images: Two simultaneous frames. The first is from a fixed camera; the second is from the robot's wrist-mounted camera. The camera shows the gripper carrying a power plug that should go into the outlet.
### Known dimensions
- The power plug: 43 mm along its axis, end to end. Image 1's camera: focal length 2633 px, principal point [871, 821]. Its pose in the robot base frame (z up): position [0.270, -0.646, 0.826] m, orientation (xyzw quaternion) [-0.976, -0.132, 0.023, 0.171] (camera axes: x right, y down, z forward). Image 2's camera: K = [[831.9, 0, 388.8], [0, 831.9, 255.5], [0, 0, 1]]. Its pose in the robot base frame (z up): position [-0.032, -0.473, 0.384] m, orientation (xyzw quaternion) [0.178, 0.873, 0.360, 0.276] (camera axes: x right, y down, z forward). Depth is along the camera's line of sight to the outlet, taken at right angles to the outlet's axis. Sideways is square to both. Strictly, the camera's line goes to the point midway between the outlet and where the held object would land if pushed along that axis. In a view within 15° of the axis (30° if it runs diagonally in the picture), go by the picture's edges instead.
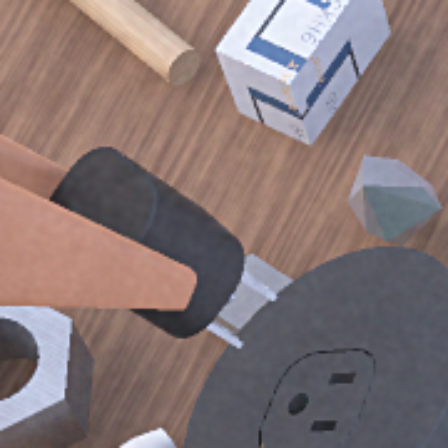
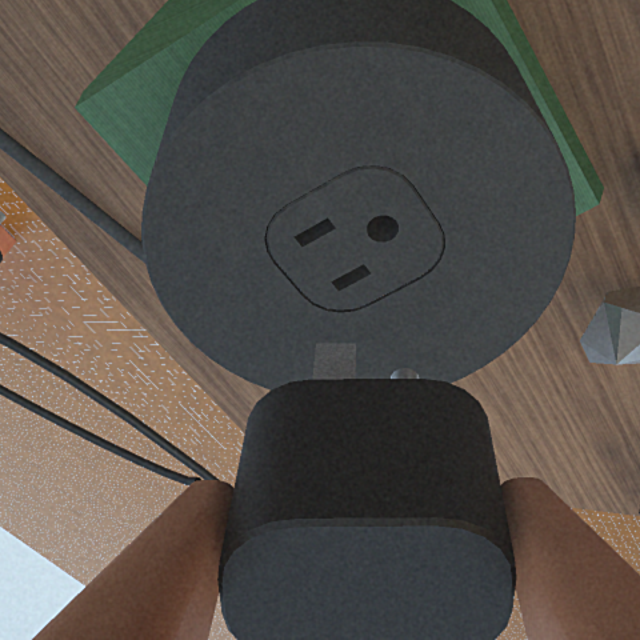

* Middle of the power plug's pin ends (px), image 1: [242, 307]
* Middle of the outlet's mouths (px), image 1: [316, 402]
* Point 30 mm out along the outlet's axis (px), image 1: [229, 329]
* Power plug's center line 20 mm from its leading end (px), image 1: [176, 264]
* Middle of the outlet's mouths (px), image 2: [356, 243]
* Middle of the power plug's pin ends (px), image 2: [368, 378]
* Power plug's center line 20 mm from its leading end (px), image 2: [368, 464]
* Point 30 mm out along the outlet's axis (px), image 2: [365, 349]
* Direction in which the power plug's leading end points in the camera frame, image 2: [-0.02, -0.48, 0.88]
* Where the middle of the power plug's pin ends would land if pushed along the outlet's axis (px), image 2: [358, 266]
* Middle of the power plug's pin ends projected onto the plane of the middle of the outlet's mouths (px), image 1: [331, 384]
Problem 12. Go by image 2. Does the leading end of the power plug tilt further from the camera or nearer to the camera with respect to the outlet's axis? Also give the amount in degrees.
7 degrees further
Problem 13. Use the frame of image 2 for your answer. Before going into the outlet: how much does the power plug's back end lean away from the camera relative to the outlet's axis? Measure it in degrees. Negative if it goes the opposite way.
-7
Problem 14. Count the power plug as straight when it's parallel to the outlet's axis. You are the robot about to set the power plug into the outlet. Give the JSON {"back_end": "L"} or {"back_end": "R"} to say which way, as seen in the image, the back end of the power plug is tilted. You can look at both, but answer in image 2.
{"back_end": "L"}
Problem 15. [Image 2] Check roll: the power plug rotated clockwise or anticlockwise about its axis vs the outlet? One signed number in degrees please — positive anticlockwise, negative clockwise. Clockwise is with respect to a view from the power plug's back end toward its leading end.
-32
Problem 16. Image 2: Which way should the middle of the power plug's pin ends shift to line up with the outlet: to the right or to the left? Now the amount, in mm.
0.1 mm left
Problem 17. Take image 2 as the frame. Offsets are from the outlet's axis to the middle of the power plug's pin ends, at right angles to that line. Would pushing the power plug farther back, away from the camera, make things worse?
Yes
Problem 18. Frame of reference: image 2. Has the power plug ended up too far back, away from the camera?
Yes
